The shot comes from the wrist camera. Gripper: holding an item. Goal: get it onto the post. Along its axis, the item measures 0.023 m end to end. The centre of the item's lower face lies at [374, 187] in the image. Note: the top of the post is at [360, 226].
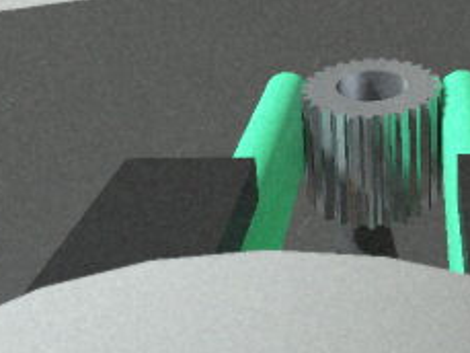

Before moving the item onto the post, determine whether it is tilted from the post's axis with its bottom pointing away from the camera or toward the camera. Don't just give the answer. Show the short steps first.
If it were straight, the item would be seen about 47° from end-on
It's seen about 57° from end-on
Its back end leans 57 - 47 = 10° away from the camera, so its bottom points toward the camera
Answer: toward
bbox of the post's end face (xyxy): [341, 211, 380, 242]
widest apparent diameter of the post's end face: 40 px
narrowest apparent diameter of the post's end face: 29 px
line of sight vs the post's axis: 44°
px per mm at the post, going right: 4.7
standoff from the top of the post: 11.0 mm
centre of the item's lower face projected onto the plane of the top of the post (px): [383, 224]
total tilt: 14°
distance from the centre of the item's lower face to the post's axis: 5.1 mm
